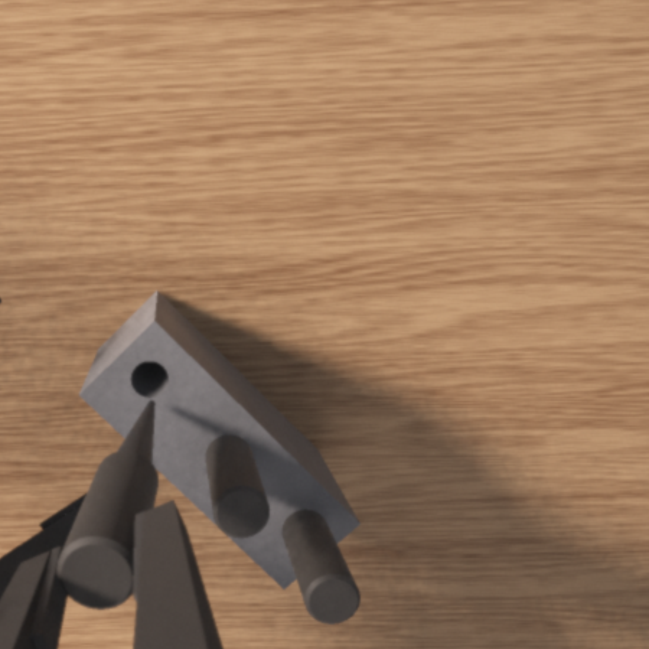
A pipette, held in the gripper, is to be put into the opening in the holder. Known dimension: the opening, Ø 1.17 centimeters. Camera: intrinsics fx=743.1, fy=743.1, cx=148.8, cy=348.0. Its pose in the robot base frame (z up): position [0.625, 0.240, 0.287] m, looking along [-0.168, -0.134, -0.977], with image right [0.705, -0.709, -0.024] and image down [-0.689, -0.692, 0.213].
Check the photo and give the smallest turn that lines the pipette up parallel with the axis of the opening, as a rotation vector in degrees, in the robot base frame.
[2, 5, 0]

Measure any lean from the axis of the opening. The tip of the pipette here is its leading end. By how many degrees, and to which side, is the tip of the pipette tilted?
4.5° to the right

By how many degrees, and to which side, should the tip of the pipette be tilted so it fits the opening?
4.5° to the left

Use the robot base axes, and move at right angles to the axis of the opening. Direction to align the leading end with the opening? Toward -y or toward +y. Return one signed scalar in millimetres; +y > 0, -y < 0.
5.1

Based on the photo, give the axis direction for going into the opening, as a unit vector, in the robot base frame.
[0.00, 0.00, -1.00]

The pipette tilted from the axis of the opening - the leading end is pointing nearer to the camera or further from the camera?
Nearer

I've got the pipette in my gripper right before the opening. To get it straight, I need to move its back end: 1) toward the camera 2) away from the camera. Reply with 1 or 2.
1

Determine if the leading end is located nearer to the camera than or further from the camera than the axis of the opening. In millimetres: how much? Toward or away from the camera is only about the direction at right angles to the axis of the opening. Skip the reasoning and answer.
Further, 6.4 mm

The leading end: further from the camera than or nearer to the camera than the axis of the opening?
Further

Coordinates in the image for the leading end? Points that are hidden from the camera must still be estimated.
x=151, y=403

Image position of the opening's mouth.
x=149, y=379

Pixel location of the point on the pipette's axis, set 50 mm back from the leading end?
x=130, y=470

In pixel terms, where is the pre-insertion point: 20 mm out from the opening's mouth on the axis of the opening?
x=148, y=397

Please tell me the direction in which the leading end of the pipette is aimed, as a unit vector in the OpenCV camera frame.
[0.11, -0.25, 0.96]

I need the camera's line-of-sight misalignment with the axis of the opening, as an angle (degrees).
14.8°

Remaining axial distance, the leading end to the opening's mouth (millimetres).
Unclear when looking along the axis: about 0 to 13 mm. A look from the side would help.

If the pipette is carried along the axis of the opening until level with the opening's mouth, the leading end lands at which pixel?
x=152, y=399

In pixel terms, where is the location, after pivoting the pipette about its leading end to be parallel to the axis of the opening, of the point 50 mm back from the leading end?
x=147, y=464

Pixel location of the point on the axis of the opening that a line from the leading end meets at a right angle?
x=149, y=382
